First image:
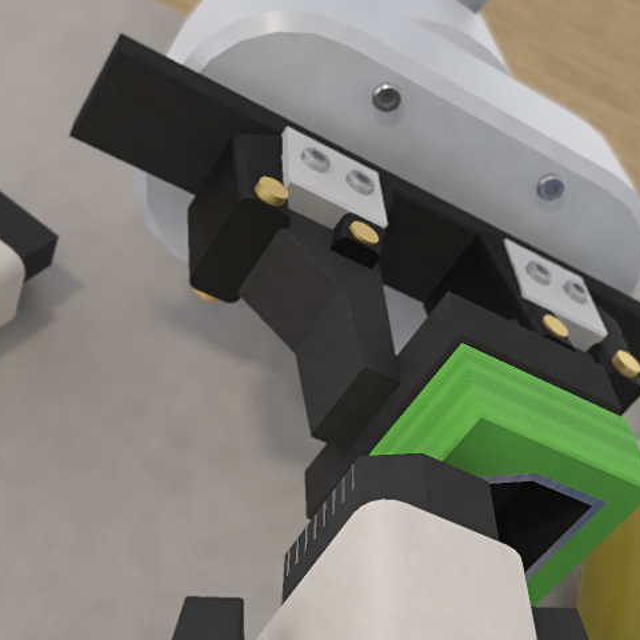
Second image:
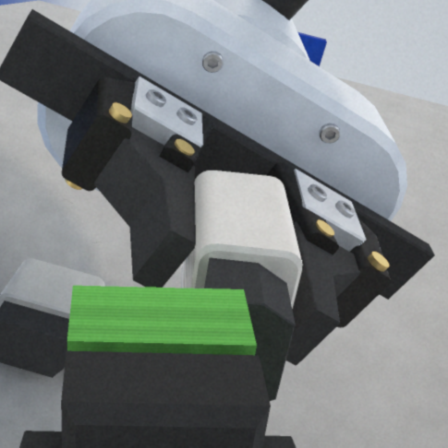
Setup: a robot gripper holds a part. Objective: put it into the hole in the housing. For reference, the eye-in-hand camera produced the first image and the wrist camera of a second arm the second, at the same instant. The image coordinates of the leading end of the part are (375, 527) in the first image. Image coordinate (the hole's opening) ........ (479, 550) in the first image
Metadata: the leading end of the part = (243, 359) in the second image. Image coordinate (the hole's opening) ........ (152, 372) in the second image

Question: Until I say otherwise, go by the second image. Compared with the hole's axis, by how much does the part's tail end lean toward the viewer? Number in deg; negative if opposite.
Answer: -1
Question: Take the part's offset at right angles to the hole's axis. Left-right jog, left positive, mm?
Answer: 14.9 mm
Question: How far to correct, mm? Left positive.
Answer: 14.9 mm
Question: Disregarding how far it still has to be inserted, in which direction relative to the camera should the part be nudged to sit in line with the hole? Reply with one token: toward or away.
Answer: toward
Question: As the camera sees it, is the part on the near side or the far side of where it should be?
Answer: the far side
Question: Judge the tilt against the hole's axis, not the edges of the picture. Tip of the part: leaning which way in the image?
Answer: Left
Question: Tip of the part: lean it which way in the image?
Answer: Right
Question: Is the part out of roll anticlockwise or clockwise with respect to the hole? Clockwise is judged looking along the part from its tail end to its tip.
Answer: anticlockwise
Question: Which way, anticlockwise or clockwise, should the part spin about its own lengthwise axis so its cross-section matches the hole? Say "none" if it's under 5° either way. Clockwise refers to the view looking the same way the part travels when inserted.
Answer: none
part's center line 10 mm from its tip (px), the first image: (378, 602)
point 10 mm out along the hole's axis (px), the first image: (495, 624)
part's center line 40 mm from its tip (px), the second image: (230, 223)
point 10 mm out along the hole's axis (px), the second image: (150, 329)
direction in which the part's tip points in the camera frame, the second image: [-0.07, 0.48, -0.87]
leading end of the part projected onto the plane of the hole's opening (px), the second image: (245, 372)
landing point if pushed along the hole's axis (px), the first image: (373, 507)
